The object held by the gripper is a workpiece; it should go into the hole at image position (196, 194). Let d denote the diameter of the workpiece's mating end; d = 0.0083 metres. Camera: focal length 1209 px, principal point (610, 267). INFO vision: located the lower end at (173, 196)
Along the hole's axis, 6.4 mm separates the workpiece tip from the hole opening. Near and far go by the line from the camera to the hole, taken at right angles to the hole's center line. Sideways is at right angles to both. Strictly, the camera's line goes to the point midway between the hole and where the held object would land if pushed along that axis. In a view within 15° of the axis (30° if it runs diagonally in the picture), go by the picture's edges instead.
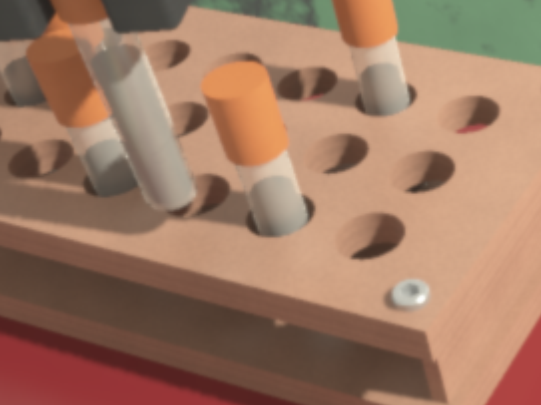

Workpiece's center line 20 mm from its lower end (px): (130, 94)
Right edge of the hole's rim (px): (229, 183)
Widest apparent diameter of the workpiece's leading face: 48 px
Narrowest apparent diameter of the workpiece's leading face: 26 px
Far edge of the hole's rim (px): (188, 177)
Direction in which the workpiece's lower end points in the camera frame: [0.08, 0.73, 0.68]
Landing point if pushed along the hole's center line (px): (185, 225)
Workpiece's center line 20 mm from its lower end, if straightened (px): (130, 94)

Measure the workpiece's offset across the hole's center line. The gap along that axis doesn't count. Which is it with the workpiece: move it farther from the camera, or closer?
Move it farther from the camera, 7.2 mm.
